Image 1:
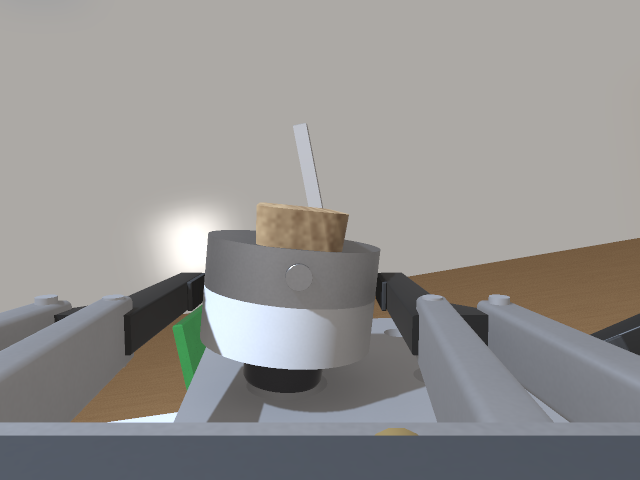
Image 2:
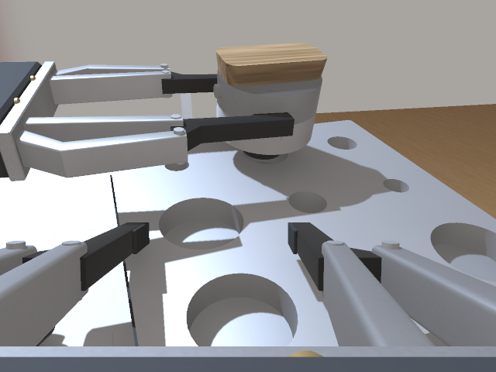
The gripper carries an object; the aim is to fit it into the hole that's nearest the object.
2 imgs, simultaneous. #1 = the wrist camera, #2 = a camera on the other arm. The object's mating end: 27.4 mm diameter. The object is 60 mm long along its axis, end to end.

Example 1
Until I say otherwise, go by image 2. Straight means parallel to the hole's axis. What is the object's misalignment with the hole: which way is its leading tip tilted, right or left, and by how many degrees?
Left, 1.6 degrees

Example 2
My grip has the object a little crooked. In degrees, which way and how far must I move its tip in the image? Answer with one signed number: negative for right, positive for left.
-1.6°

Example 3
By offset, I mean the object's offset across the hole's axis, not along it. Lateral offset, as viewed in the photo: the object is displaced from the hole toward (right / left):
Left

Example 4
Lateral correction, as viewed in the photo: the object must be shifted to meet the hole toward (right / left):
Right

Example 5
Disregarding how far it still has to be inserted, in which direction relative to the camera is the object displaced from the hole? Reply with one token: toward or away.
away

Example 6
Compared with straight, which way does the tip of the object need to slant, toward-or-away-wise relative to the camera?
Toward the camera
